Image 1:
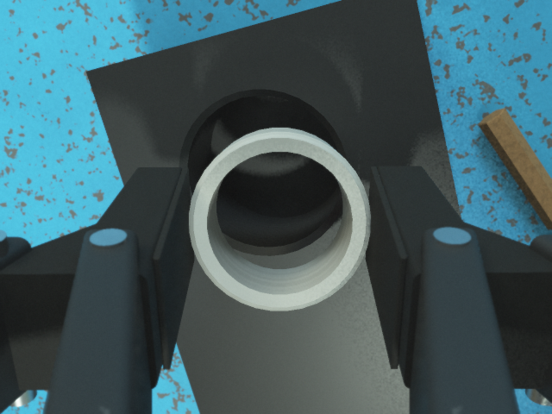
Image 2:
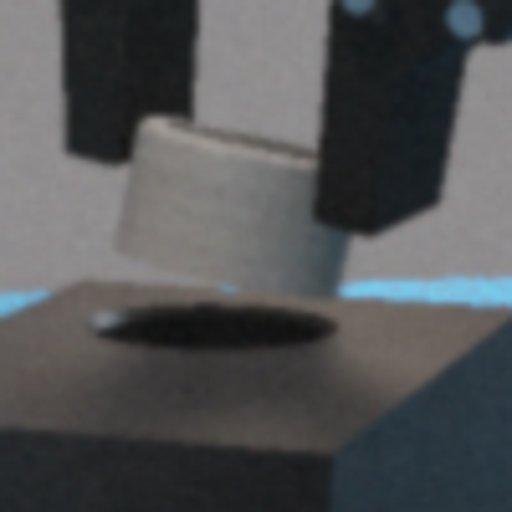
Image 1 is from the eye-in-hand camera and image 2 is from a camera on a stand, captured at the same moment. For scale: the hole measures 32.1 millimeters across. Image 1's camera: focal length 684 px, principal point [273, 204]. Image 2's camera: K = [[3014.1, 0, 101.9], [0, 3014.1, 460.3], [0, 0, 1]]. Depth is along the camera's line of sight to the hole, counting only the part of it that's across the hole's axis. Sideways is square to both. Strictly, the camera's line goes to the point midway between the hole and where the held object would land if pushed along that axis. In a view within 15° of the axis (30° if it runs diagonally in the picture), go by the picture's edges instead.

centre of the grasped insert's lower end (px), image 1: [279, 207]
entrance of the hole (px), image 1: [262, 175]
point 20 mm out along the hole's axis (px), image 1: [242, 204]
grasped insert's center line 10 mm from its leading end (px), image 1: [279, 216]
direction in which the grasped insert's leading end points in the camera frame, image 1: [0.01, -0.15, 0.99]
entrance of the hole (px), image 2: [211, 325]
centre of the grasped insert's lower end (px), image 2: [226, 271]
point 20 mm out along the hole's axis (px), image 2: [212, 178]
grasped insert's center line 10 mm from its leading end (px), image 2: [242, 197]
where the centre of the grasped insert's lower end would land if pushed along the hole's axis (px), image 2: [225, 334]
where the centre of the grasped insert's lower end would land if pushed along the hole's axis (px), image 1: [285, 195]
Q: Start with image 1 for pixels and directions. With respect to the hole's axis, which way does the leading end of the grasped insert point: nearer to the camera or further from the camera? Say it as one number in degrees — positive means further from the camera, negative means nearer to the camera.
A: 12
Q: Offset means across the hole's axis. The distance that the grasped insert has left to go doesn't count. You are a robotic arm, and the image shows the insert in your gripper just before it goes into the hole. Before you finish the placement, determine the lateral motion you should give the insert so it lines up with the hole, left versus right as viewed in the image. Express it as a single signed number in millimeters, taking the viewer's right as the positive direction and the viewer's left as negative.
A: -6 mm
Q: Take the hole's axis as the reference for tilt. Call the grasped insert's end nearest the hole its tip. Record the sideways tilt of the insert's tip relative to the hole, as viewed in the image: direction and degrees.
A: Left, 3°
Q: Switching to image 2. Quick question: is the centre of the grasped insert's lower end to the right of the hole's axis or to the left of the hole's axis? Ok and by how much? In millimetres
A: right, 2 mm
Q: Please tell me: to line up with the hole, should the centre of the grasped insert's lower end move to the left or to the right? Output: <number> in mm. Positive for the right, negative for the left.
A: -2
